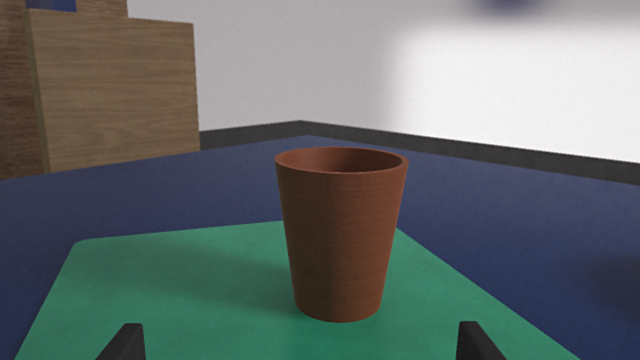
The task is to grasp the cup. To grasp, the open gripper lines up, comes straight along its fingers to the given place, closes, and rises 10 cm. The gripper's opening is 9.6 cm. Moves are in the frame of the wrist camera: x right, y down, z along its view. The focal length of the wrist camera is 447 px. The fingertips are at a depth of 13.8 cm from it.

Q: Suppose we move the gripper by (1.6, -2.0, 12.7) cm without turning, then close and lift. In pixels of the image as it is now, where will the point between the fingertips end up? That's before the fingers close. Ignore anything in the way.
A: (338, 236)

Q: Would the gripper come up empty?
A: No.
